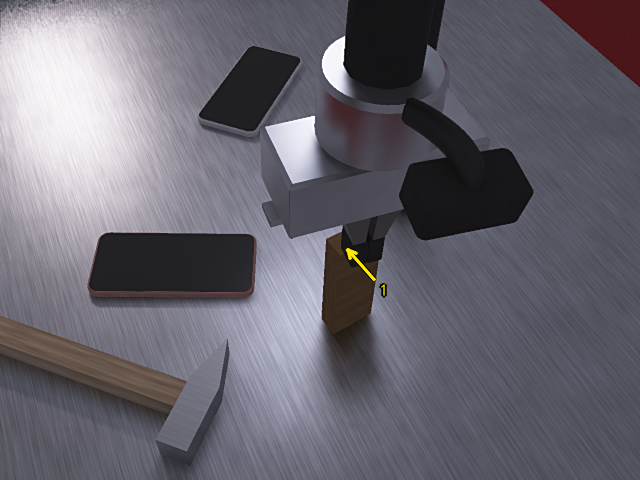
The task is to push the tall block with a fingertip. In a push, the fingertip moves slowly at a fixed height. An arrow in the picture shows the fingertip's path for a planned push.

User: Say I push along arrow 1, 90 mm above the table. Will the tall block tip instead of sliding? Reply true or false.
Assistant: true
